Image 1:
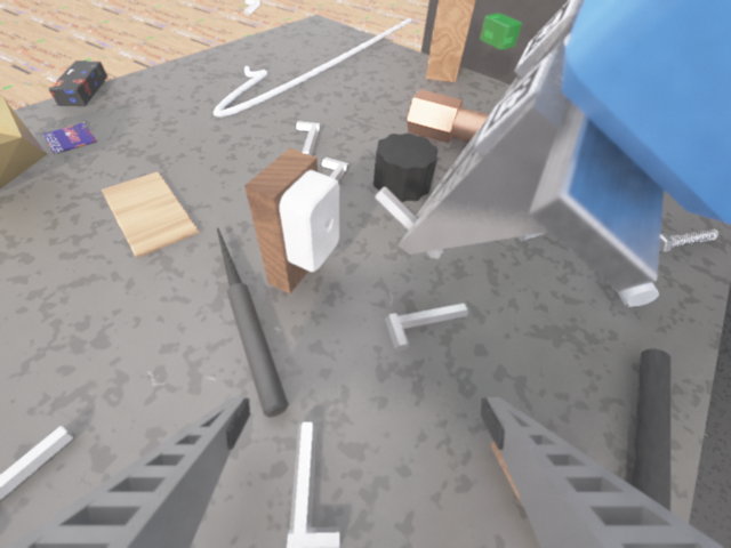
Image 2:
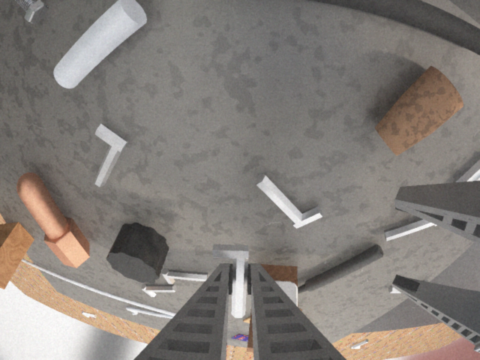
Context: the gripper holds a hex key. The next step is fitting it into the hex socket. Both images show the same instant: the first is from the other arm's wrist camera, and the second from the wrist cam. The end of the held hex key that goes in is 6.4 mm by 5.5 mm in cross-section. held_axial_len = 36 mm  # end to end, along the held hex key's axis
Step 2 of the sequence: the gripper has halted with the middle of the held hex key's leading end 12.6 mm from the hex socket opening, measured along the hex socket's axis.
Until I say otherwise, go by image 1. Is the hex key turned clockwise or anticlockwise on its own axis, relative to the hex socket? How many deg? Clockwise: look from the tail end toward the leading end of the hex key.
6.1 degrees anticlockwise
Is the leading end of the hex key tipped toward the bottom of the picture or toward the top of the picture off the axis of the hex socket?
Up
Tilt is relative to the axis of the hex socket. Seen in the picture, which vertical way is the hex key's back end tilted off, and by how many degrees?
Down, 21.5°
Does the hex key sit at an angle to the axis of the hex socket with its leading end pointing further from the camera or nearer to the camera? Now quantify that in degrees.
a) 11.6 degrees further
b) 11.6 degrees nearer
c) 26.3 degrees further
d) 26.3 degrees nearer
d
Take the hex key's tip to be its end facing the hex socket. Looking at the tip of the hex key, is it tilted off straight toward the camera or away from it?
Toward
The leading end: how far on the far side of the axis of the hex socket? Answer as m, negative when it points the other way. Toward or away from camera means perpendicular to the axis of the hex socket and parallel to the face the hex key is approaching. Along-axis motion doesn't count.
0.0060
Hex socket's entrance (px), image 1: [328, 225]
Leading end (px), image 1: [379, 192]
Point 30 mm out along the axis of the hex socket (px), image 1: [398, 255]
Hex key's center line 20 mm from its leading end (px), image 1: [415, 227]
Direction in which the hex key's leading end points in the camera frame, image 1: [-0.72, -0.64, -0.25]
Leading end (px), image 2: [238, 314]
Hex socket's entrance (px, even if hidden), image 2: [274, 309]
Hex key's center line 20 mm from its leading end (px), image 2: [239, 278]
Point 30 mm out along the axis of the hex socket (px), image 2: [282, 284]
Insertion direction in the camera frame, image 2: [-0.01, 0.77, 0.64]
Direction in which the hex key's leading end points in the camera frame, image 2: [-0.03, 0.99, 0.11]
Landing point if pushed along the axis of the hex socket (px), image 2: [238, 322]
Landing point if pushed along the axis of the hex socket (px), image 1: [351, 181]
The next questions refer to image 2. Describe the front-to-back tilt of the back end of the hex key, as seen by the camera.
Leaning away from the camera
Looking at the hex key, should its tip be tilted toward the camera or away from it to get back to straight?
away
